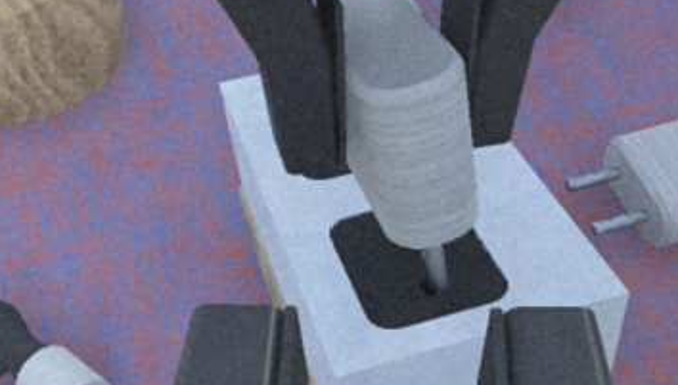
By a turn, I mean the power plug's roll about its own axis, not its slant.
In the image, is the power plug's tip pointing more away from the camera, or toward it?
Away
